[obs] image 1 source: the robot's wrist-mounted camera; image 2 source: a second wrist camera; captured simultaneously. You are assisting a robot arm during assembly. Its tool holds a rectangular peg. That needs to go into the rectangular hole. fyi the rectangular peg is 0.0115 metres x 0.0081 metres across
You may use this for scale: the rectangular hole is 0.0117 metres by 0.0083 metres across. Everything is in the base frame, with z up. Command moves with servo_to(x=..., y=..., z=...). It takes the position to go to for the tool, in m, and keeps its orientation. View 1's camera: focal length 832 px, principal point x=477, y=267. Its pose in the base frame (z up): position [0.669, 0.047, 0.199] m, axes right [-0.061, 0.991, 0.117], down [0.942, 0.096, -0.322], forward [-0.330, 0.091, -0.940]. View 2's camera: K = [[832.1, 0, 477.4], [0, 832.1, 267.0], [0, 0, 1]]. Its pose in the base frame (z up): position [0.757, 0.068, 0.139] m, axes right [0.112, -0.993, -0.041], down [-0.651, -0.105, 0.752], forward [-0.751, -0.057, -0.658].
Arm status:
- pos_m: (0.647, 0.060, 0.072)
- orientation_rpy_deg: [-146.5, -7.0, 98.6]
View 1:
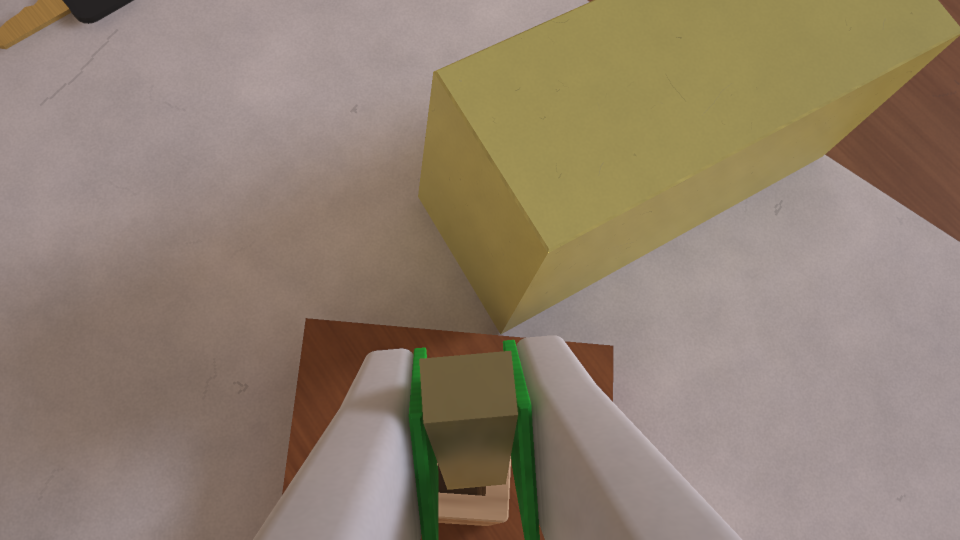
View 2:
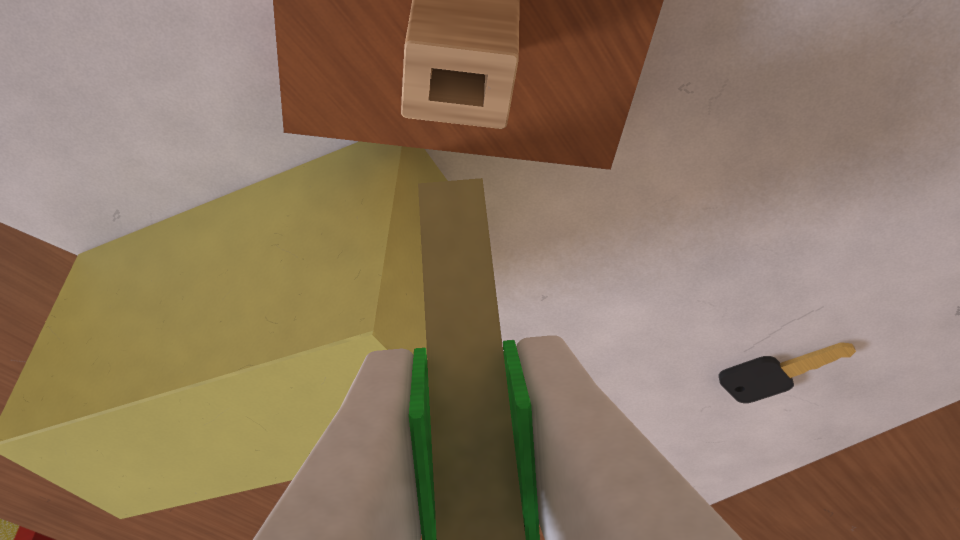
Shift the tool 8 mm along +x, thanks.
servo_to(x=0.655, y=0.060, z=0.072)
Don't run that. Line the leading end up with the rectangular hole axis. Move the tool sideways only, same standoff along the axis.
servo_to(x=0.646, y=0.061, z=0.072)
